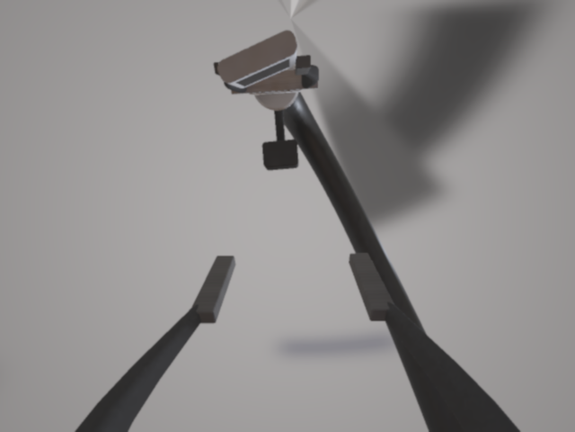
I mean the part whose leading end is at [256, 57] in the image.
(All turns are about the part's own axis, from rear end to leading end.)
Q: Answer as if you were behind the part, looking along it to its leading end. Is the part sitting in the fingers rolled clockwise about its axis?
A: yes
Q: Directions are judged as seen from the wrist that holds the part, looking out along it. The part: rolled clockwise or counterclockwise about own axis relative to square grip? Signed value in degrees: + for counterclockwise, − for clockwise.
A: -17
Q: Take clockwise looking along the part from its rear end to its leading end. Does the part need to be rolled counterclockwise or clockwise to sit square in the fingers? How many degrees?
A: 17° counterclockwise
